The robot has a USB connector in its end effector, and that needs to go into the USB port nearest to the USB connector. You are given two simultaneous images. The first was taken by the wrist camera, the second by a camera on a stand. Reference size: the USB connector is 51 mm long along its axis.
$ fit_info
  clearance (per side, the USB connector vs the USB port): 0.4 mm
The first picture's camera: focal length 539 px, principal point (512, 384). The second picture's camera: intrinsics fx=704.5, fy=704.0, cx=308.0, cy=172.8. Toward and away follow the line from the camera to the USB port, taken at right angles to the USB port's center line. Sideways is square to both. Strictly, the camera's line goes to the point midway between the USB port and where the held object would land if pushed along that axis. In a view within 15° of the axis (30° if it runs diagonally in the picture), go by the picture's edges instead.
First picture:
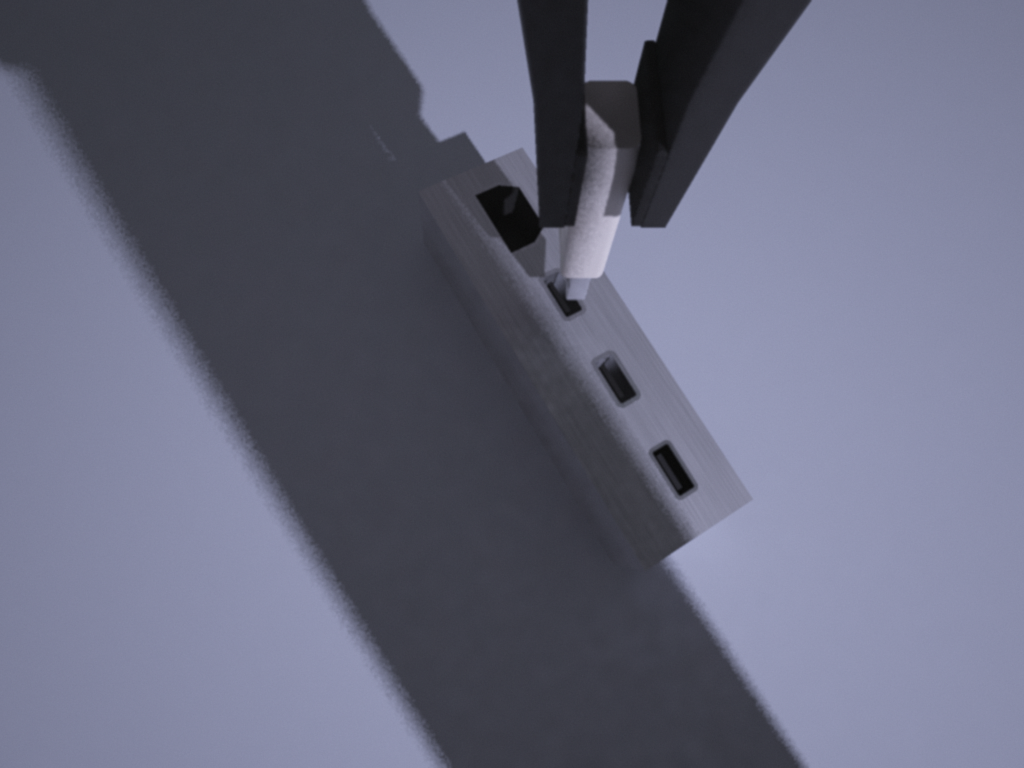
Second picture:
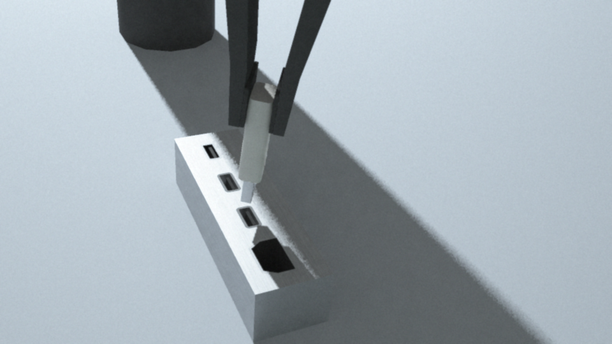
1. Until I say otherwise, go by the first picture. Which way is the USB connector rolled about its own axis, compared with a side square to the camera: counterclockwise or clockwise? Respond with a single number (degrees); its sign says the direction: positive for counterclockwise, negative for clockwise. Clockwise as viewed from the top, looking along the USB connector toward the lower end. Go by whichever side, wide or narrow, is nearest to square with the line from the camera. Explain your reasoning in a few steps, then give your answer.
Across its lower end, its midline runs from (565, 278) to (583, 278)
Square to the camera, that would run from (565, 276) to (583, 279)
So it's rolled about 13° counterclockwise
So: 13

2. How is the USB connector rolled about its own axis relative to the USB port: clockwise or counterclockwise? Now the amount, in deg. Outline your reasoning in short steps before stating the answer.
Across its lower end, its midline runs from (565, 278) to (583, 278)
Matched to the USB port, that would run from (566, 282) to (582, 273)
So it's rolled about 30° clockwise
So: 30° clockwise

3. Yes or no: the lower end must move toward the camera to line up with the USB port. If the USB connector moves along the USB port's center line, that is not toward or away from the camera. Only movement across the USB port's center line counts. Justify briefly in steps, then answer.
The first picture: lower end at (574, 278), USB port at (562, 294)
The second picture: lower end at (248, 193), USB port at (248, 216)
Let g be the gap along the axis, d the offset away from the first picture's camera, and s the offset to the right in the first picture
s ≈ 1.1 mm
In the first picture it looks 4.8 mm out along the axis: 0.46 g + 0.89 d - 0.01 s = 4.8
In the second picture it looks 9.7 mm out along the axis: 0.78 g - 0.53 d + 0.34 s = 9.7
Solving: g = 11.6 mm, d = -0.6 mm
So: no

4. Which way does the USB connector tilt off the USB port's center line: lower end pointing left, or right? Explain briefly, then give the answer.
Lower end at (574, 278)
50 mm back along its center line: (609, 118)
If it were straight, that would be at (642, 132)
The difference has a component of 36.1 px left
At about 6.36 px/mm, that's 36.1 / 6.36 = 5.7 mm
Its top leans asin(5.7 / 50) = 7° that way, so its lower end points right
So: right

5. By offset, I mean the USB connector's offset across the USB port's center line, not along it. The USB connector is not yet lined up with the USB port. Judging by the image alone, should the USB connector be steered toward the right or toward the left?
Toward the left

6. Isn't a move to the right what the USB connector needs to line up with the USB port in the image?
No

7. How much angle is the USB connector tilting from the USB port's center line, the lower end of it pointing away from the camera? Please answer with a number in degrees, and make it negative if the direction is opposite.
0
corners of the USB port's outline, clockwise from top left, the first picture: (541, 278), (558, 270), (583, 309), (566, 318)
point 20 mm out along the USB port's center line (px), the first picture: (579, 257)
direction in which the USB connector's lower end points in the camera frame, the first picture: [0.00, 0.32, 0.95]
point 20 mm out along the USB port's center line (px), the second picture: (250, 179)
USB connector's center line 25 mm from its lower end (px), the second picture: (255, 146)
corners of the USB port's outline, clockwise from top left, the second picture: (238, 209), (249, 207), (259, 224), (248, 227)
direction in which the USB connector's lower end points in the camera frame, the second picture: [-0.17, 0.77, 0.62]
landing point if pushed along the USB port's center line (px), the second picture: (247, 215)
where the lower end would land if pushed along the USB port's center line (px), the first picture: (565, 297)

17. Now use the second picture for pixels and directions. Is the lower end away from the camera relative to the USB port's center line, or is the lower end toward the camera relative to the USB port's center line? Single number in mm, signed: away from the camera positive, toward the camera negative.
1.1

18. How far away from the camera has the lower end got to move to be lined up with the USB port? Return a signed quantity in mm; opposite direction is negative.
-1.1
